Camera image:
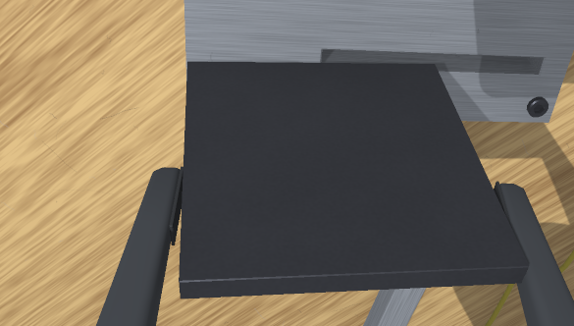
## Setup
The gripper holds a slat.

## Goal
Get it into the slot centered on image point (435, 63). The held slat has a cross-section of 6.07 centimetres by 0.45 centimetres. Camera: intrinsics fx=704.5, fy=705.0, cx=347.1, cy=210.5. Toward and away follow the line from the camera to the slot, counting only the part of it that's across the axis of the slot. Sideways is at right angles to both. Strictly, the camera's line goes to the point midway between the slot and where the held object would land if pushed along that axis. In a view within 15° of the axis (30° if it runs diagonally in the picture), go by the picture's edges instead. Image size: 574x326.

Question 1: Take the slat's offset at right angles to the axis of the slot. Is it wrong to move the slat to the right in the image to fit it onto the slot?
No

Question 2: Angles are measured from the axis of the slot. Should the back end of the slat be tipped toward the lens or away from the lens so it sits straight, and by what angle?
Toward the lens, 2°

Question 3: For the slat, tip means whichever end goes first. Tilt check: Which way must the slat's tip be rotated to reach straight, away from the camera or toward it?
The tip must be rotated 2° away from the camera.

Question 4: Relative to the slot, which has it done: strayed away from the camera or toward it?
toward

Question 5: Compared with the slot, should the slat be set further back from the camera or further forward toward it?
Further back
